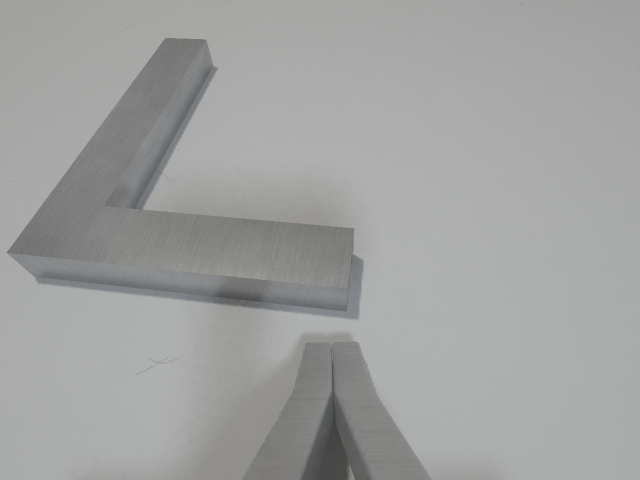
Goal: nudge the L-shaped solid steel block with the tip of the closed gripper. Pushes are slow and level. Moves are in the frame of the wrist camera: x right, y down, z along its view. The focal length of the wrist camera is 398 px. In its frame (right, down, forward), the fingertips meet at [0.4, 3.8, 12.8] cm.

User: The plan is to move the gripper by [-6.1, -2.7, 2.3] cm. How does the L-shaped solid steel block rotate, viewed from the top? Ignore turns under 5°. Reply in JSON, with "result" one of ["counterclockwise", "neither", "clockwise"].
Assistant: {"result": "neither"}
